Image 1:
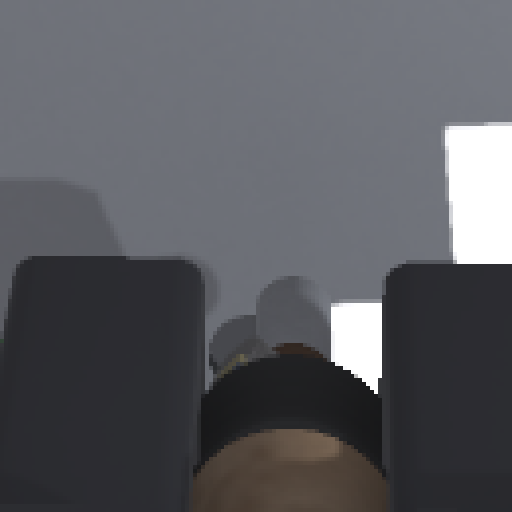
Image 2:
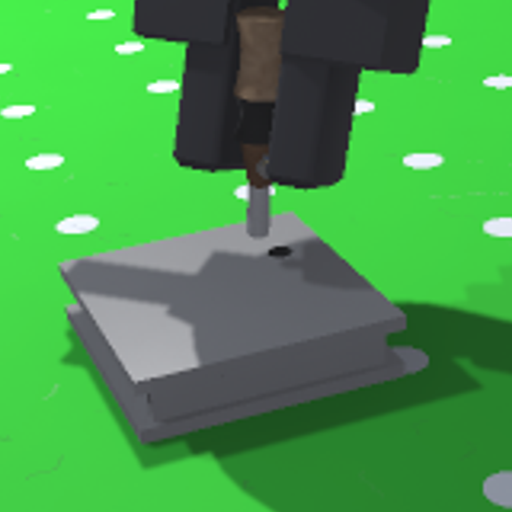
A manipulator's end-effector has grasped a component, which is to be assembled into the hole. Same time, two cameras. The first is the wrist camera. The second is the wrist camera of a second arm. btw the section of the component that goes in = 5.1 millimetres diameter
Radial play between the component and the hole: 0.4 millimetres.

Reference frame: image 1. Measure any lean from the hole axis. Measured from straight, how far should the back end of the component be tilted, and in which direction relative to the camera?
3°, toward the camera
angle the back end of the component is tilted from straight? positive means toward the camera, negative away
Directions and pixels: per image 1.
-3°
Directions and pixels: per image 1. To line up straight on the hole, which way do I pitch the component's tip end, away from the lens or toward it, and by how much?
Away from the lens, 3°
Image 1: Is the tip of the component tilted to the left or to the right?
The tip is tilted to the right.
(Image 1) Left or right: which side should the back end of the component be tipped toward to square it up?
Right
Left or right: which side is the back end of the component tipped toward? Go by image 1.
Left
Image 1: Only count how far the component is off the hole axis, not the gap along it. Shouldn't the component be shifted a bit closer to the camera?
No
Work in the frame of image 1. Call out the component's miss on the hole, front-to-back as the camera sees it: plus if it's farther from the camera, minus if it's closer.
-5.1 mm
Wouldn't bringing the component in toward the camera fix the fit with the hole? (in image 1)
No
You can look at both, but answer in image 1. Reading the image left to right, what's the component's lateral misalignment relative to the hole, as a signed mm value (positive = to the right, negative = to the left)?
+3.5 mm
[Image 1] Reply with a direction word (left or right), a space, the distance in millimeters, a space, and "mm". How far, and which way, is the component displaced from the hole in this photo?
right 3.5 mm
